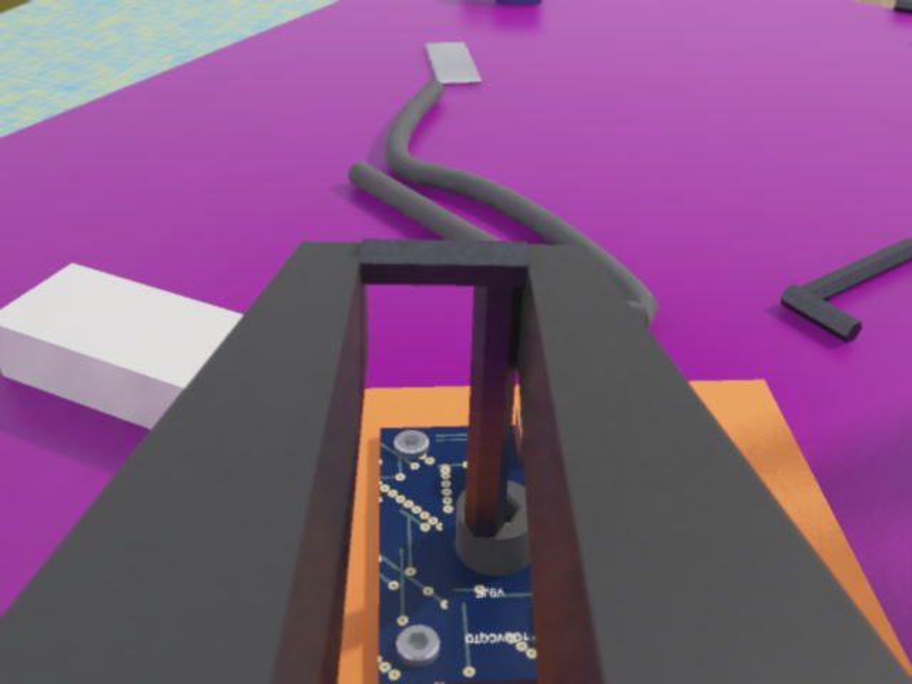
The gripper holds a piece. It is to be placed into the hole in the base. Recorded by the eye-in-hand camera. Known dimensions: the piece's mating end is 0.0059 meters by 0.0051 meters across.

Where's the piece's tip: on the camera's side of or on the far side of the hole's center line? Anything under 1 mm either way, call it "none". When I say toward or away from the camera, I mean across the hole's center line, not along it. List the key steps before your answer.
Leading end at (484, 525), hole at (497, 508)
Gap along the axis ≈ 1.7 mm
Pushed straight in, it lands at (483, 533)
Its miss has a component of 26.5 px towards the camera
Scale that way ≈ 4.97 px/mm
Offset = 26.5 / 4.97 = 5.3 mm
Answer: camera's side
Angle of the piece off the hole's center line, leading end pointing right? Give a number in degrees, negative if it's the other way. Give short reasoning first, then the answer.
Leading end at (484, 525)
30 mm back along its center line: (493, 366)
If it were straight, that would be at (492, 360)
The difference has a component of 1.2 px right
At about 7.95 px/mm, that's 1.2 / 7.95 = 0.2 mm
Its tail end leans asin(0.2 / 30) = 0° that way
Answer: 0
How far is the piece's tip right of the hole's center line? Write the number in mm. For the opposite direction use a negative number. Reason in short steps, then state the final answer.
Leading end at (484, 525), hole at (497, 508)
Gap along the axis ≈ 1.7 mm
Pushed straight in, it lands at (483, 533)
Its miss has a component of 12.3 px left
Scale that way ≈ 6.76 px/mm
Offset = 12.3 / 6.76 = 1.8 mm
Answer: -1.8
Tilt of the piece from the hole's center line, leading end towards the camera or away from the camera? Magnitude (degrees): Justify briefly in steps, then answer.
If it were straight, the piece would be seen about 43° from end-on
It's seen about 41° from end-on
Its tail end leans 43 - 41 = 2° towards the camera, so its leading end points away from the camera
Answer: 2° away
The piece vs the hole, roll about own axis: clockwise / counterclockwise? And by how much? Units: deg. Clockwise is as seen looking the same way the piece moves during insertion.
3° clockwise
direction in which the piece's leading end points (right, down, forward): [-0.02, 0.78, 0.62]
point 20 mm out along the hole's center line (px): (504, 405)
